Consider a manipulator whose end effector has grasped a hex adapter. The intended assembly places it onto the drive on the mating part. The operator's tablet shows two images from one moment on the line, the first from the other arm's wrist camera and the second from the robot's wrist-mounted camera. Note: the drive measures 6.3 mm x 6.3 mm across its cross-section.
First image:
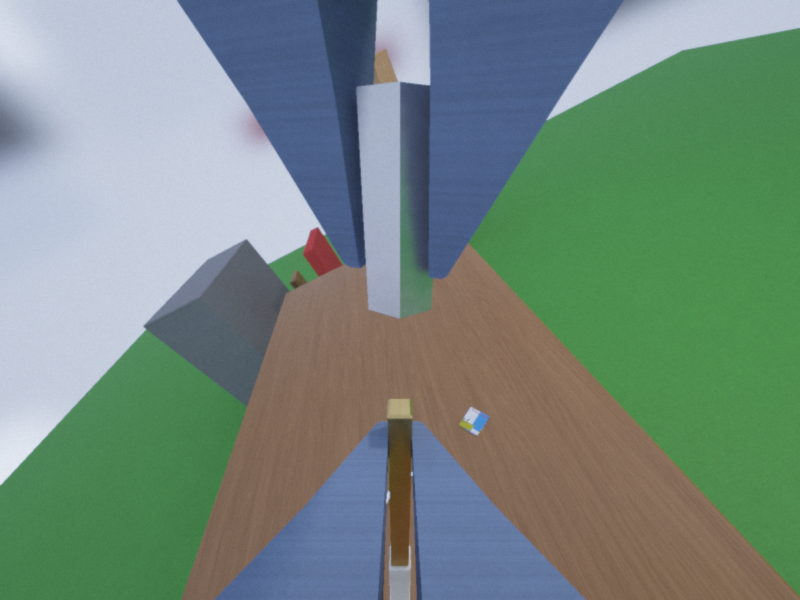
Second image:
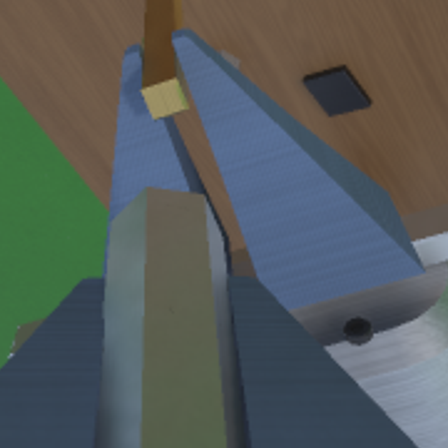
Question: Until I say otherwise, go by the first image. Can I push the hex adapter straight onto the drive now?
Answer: Yes. It's lined up and straight, so slide it straight on.
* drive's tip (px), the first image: (400, 406)
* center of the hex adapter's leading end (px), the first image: (399, 302)
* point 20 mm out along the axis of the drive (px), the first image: (400, 341)
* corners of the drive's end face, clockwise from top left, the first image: (389, 398), (410, 398), (410, 414), (389, 414)
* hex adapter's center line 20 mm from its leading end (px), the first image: (399, 202)
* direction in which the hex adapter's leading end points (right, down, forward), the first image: [0.00, 0.89, 0.45]
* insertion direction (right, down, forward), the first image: [0.00, 0.89, 0.45]
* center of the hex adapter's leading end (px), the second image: (167, 228)
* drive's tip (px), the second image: (165, 101)
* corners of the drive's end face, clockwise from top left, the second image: (144, 93), (174, 83), (185, 110), (155, 119)
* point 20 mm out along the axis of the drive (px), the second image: (166, 178)
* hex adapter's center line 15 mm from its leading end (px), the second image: (168, 326)
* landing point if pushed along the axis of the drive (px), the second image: (165, 102)
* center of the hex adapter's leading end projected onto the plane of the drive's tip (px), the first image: (399, 407)
